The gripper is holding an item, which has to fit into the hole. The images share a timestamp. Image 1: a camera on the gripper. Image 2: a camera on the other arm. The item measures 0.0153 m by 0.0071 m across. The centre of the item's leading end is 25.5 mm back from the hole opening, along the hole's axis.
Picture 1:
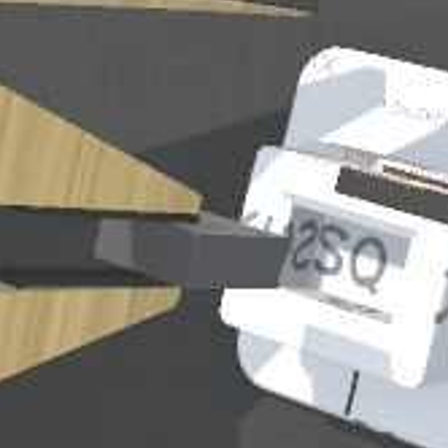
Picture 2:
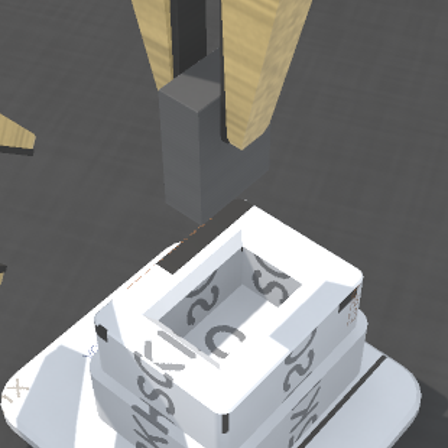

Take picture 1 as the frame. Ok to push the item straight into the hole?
Yes. It's lined up and straight, so slide it straight in.
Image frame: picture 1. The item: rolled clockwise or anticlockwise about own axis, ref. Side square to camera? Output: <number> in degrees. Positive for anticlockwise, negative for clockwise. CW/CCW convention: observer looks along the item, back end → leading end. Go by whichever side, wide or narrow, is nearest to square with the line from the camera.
-13
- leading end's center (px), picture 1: [238, 248]
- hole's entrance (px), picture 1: [334, 263]
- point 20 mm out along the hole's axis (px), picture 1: [264, 262]
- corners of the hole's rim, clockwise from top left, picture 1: [287, 203], [406, 239], [384, 325], [267, 286]
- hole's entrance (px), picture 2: [231, 295]
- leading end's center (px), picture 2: [218, 186]
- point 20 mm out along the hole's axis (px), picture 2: [231, 212]
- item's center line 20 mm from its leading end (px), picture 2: [216, 81]
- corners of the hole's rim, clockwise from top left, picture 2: [157, 313], [242, 239], [303, 277], [219, 357]
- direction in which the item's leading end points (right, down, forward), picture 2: [-0.03, 0.68, 0.74]
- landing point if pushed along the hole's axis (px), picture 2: [219, 294]
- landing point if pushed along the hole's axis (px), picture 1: [330, 251]
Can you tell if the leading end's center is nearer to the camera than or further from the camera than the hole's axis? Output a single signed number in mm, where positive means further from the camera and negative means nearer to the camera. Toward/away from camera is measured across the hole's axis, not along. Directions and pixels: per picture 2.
0.2
